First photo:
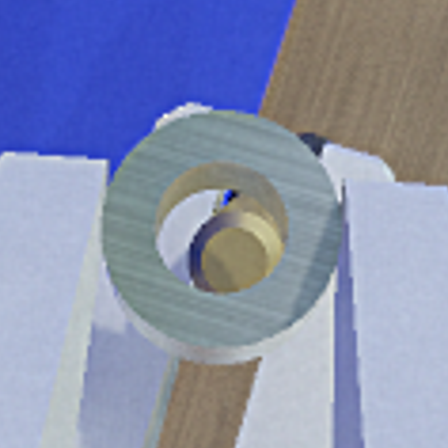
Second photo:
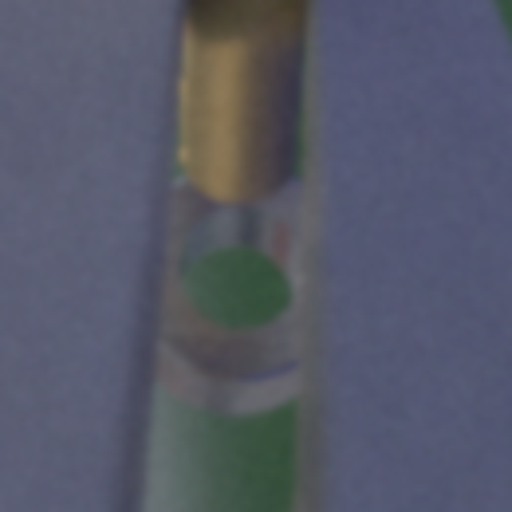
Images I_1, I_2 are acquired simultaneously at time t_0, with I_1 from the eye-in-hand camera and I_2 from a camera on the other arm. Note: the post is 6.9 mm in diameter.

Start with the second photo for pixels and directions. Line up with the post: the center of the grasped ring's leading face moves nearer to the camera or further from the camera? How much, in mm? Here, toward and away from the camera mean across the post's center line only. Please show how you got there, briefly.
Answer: Leading end at (240, 266), post at (238, 168)
Gap along the axis ≈ 11.9 mm
Pushed straight on, it lands at (247, 144)
Its miss has a component of 24.7 px further from the camera
Scale that way ≈ 13.06 px/mm
Offset = 24.7 / 13.06 = 1.9 mm
Answer: 1.9 mm nearer
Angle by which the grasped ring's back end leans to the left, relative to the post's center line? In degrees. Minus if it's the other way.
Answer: 1
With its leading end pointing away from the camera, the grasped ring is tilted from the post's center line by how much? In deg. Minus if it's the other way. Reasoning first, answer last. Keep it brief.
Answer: Leading end at (240, 266)
10 mm back along its center line: (234, 315)
If it were straight, that would be at (235, 358)
The difference has a component of 38.8 px further from the camera
At about 12.77 px/mm, that's 38.8 / 12.77 = 3.0 mm
Its back end leans asin(3.0 / 10) = 17° that way, so its leading end points nearer to the camera
Answer: -17
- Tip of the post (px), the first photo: (234, 261)
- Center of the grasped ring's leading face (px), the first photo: (219, 250)
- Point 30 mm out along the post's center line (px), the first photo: (186, 321)
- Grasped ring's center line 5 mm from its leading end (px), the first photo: (221, 235)
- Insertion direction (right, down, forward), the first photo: [0.05, 0.04, 1.00]
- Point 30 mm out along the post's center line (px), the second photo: (223, 452)
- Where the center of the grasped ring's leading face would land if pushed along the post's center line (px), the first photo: (235, 233)
